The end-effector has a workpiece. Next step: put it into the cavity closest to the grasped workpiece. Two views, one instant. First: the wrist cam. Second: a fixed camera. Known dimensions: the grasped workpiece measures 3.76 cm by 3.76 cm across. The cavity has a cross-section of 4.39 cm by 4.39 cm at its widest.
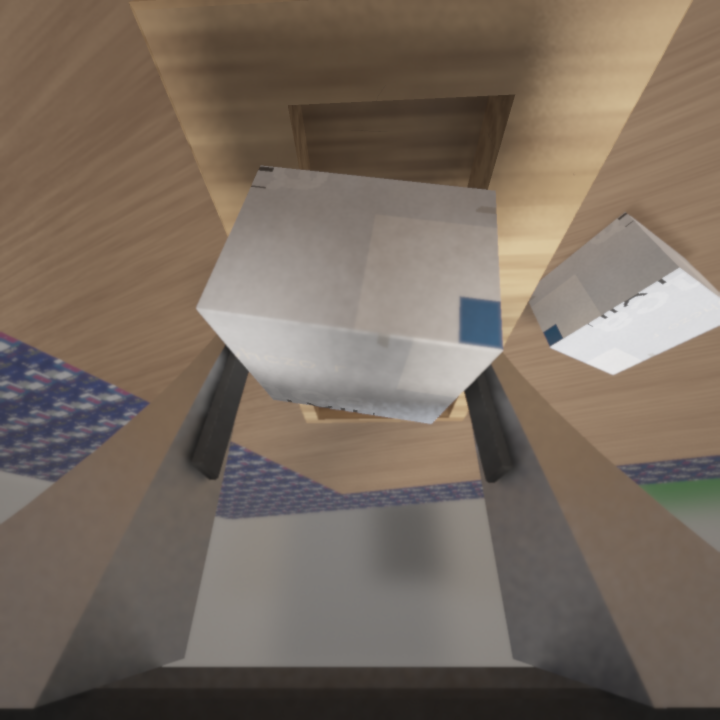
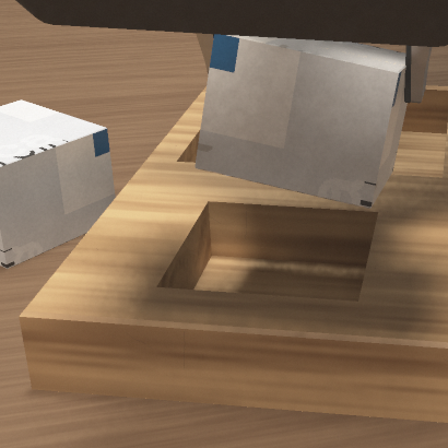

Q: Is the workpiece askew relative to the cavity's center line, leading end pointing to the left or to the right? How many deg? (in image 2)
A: 11.0 degrees left
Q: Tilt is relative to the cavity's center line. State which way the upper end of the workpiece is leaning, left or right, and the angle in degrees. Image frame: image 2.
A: Right, 11.0 degrees
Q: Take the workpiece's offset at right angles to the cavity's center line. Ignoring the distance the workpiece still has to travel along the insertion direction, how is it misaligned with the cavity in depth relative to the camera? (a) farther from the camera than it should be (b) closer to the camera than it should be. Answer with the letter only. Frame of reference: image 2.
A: b
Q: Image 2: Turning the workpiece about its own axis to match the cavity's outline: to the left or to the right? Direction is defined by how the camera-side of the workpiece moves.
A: right
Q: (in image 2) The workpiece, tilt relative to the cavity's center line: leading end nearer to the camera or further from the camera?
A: nearer
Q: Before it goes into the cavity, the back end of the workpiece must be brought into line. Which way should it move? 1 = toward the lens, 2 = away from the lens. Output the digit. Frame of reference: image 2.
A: 1
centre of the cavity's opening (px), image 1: (394, 211)
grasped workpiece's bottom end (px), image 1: (370, 260)
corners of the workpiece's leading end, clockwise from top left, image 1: (260, 164), (495, 189), (437, 319), (300, 301)
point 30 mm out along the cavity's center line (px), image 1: (404, 292)
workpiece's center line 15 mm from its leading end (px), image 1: (360, 319)
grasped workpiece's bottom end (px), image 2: (301, 170)
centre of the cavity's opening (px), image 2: (276, 246)
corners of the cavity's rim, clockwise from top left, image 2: (208, 201), (378, 212), (358, 301), (156, 287)
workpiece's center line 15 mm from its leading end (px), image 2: (313, 105)
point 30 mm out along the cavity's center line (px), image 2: (272, 126)
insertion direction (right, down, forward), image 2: [-0.02, 0.88, 0.47]
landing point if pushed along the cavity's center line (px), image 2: (302, 247)
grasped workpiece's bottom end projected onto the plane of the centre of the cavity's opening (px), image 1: (369, 212)
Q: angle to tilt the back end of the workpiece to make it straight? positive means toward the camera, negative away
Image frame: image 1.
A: +10.2°
